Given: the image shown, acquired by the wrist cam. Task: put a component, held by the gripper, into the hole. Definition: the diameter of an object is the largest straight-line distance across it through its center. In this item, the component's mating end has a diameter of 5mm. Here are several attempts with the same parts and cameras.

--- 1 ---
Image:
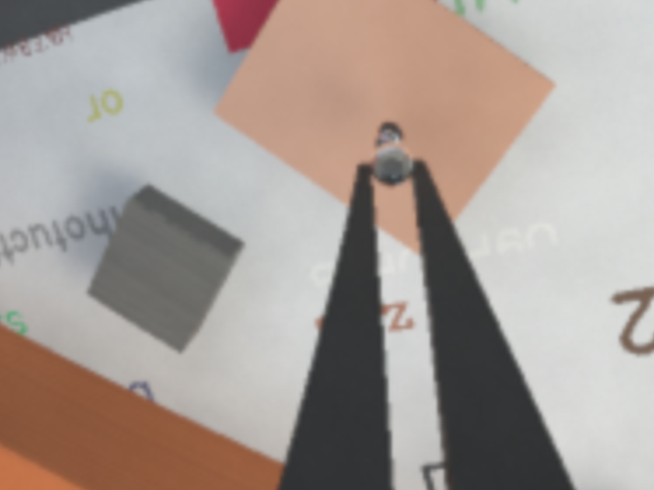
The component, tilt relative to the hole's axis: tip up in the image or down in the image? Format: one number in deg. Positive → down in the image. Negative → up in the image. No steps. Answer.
2
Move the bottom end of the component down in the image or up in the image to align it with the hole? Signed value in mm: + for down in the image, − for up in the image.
1
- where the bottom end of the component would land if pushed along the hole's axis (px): (394, 129)
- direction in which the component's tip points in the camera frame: [0.06, -0.33, 0.94]
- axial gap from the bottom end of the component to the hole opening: 9 mm

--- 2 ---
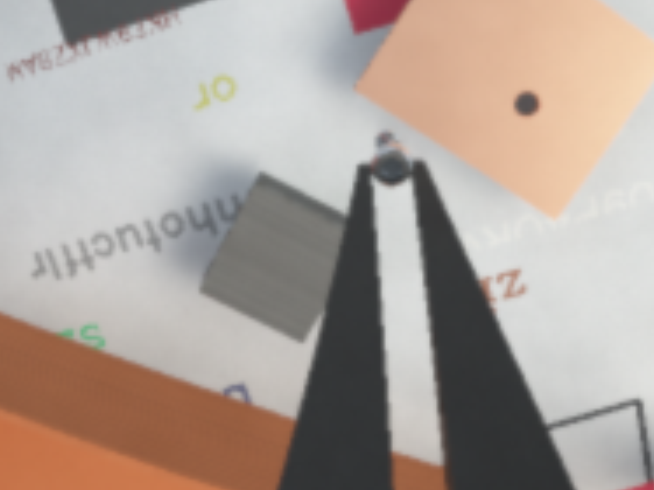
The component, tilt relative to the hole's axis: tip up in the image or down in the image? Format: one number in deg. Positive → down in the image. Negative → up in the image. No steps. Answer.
-1
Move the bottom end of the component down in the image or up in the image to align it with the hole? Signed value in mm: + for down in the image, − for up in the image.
-4
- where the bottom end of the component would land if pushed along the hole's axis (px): (382, 118)
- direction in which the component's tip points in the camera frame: [0.06, -0.33, 0.94]
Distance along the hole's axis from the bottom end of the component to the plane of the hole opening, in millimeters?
Hard to tell at this size: about 11 to 35 mm. A closer look would settle it.

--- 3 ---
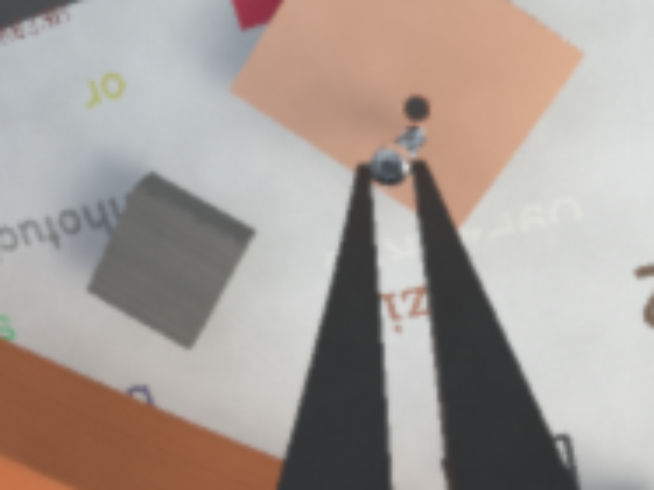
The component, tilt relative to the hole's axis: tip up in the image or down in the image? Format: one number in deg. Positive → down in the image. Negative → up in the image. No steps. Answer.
-5
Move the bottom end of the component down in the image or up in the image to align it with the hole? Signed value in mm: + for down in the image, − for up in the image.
-4
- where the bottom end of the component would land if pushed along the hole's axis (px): (416, 128)
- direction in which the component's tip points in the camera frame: [0.37, -0.39, 0.84]
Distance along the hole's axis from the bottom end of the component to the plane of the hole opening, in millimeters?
Hard to tell from nearly end-on: about 0 to 16 mm. A look from the side would settle it.

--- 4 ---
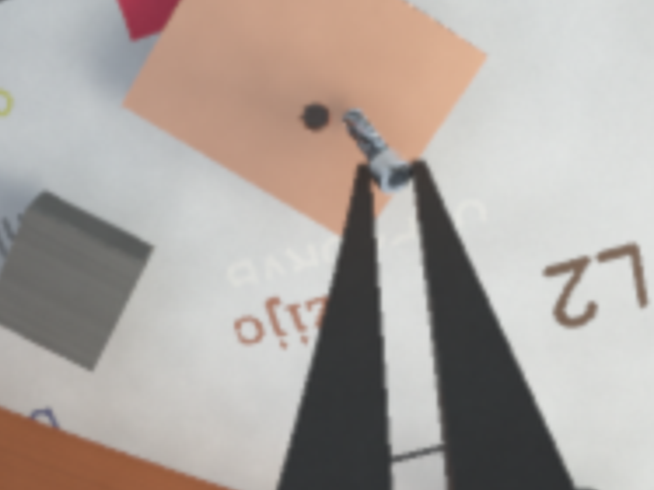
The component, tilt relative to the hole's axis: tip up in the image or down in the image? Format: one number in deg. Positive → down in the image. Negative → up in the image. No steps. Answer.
-21
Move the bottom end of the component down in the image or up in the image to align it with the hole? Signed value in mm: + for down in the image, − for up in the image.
1
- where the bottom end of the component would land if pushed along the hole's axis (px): (351, 114)
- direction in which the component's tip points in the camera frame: [-0.36, -0.64, 0.68]
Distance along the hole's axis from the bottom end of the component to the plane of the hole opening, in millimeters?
Hard to tell from nearly end-on: about 0 to 12 mm. A look from the side would settle it.

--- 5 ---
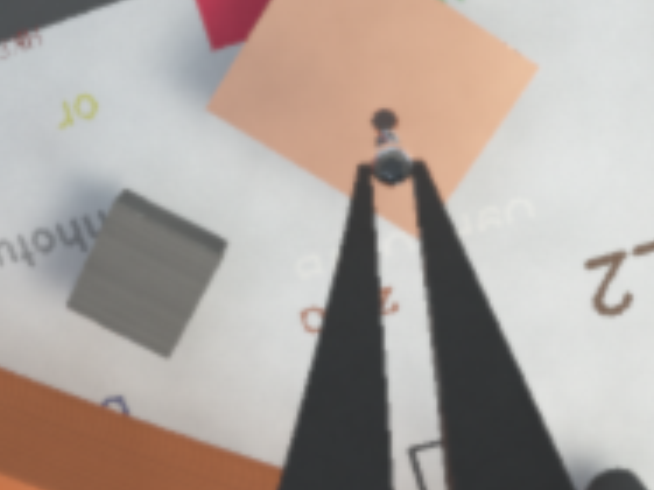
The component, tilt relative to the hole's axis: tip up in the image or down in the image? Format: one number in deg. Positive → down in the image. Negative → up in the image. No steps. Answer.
0
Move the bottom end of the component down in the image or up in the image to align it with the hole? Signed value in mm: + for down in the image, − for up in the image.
0
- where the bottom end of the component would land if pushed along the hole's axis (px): (383, 121)
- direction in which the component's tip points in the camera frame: [0.06, -0.33, 0.94]
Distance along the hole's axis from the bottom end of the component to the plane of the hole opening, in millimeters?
Hard to tell from nearly end-on: about 6 to 29 mm. A look from the side would settle it.

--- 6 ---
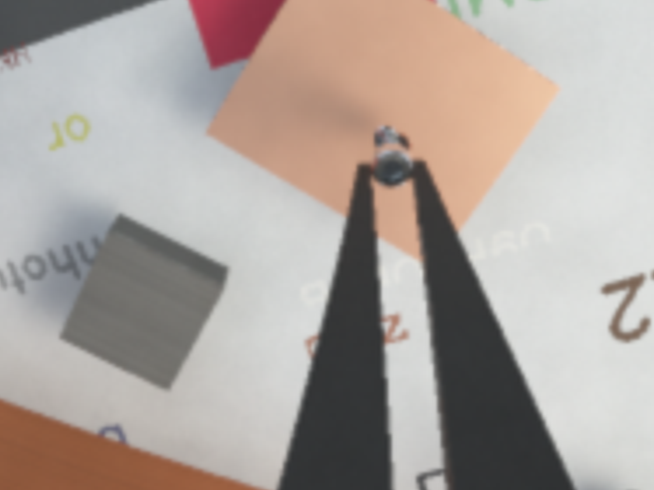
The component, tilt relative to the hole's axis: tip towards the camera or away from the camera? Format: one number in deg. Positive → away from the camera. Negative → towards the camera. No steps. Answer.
-2
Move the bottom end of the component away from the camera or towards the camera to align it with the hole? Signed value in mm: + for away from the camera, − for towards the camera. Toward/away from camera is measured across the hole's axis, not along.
4
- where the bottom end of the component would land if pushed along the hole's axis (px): (384, 130)
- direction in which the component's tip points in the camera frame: [0.04, -0.39, 0.92]
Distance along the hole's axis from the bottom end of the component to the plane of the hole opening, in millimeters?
Hard to tell at this size: about 0 to 15 mm. A closer look would settle it.

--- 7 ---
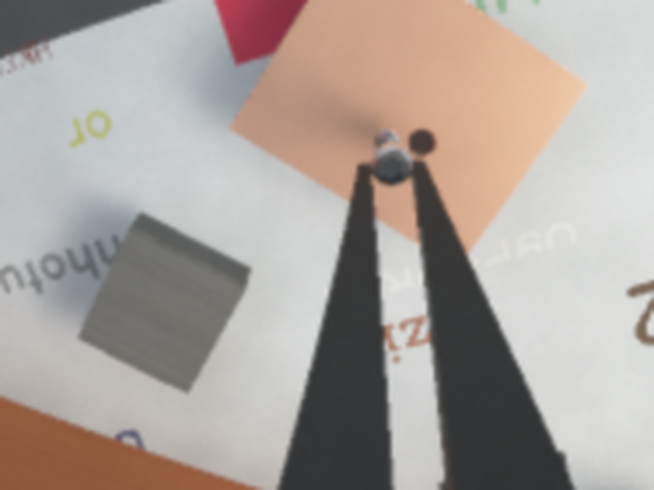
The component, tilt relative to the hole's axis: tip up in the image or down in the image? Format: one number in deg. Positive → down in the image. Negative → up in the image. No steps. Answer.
0
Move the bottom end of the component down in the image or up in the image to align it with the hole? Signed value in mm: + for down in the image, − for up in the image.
1
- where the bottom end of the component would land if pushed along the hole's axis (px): (386, 138)
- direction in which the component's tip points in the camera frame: [0.06, -0.33, 0.94]
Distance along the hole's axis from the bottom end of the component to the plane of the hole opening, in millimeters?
Hard to tell from nearly end-on: about 0 to 12 mm. A look from the side would settle it.

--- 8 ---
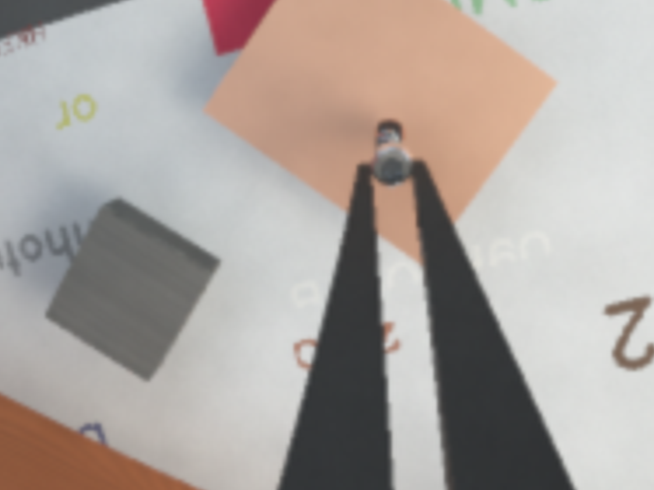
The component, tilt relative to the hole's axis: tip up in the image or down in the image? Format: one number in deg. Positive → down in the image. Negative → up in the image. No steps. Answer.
-8
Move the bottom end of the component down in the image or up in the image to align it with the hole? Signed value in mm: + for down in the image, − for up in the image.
-1
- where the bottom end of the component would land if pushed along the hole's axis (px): (388, 138)
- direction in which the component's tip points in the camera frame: [0.06, -0.33, 0.94]
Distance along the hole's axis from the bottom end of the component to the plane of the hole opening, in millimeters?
Hard to tell from nearly end-on: about 0 to 14 mm. A look from the side would settle it.
